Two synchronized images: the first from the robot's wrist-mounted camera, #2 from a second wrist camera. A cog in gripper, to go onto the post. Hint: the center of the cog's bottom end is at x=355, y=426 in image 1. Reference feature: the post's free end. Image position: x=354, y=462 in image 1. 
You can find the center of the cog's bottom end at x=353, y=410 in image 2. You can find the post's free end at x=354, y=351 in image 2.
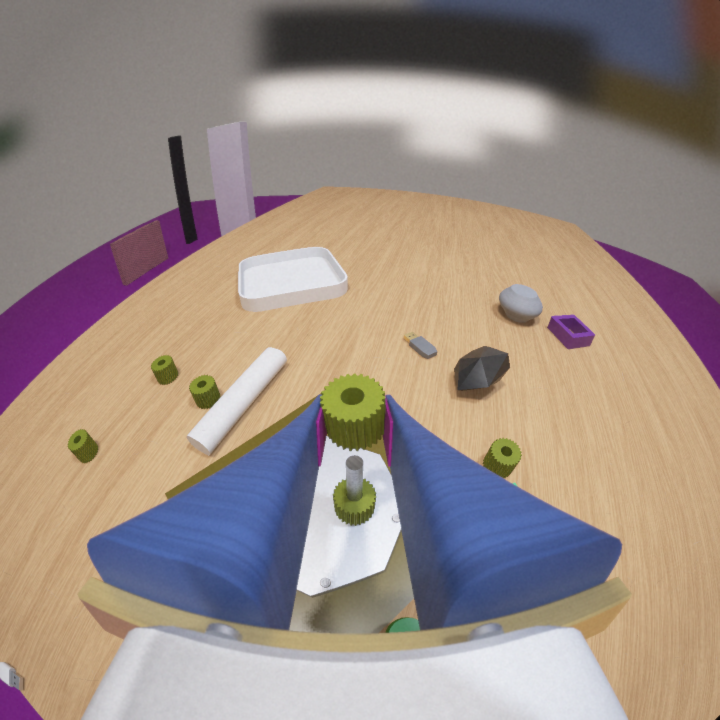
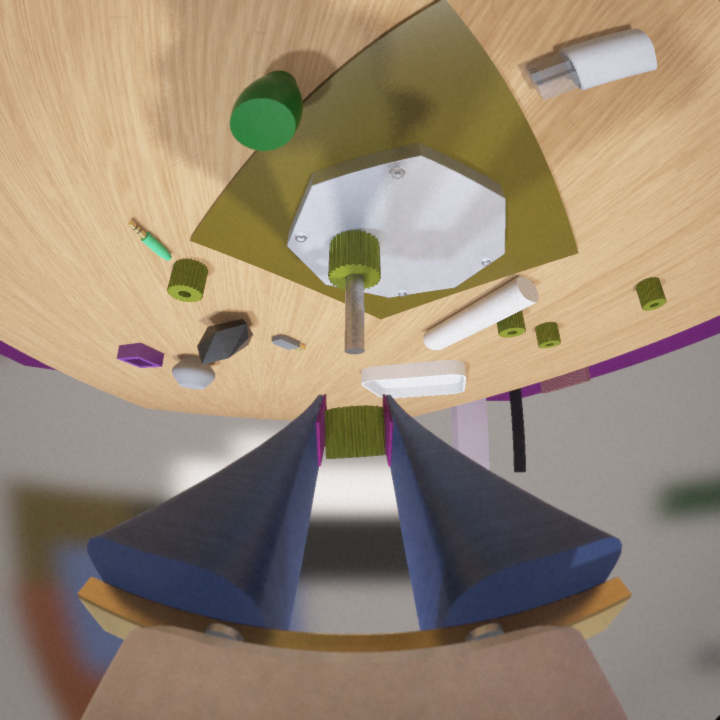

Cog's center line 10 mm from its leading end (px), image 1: x=354, y=411
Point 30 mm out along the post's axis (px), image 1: x=354, y=424
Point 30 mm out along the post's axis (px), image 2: x=354, y=422
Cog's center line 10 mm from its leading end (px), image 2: x=354, y=434
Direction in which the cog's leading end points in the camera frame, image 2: [-0.07, -0.95, 0.30]
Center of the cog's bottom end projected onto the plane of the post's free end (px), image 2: x=353, y=353
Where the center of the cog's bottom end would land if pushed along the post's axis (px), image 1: x=355, y=457
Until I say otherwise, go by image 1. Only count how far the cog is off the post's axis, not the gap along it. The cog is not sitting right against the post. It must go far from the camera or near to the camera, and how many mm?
Near to the camera, by 2.8 mm.
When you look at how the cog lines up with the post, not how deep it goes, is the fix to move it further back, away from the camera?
No
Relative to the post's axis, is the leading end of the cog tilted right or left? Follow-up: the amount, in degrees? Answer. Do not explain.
4° right
